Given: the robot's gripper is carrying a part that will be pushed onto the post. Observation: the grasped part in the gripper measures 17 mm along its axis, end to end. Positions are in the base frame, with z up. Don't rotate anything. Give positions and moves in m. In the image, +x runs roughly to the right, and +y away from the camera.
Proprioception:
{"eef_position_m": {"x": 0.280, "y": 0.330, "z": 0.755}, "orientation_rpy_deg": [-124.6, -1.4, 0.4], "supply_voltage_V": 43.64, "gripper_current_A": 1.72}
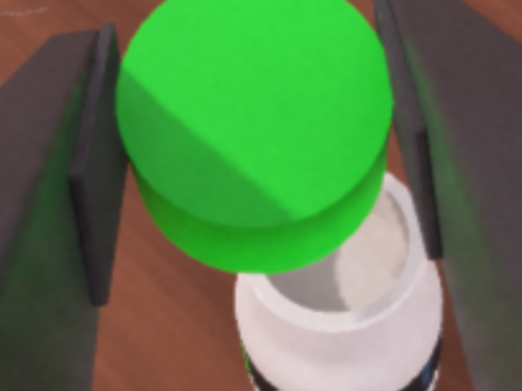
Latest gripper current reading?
1.72 A
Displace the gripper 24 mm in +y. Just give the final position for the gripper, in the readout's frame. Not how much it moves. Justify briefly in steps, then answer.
Now at {"x": 0.280, "y": 0.330, "z": 0.755}
Move by {"x": 0.000, "y": 0.024, "z": 0.000}
x: 0.280 + 0.000 = 0.280
y: 0.330 + 0.024 = 0.354
z: 0.755 + 0.000 = 0.755
Answer: {"x": 0.280, "y": 0.354, "z": 0.755}
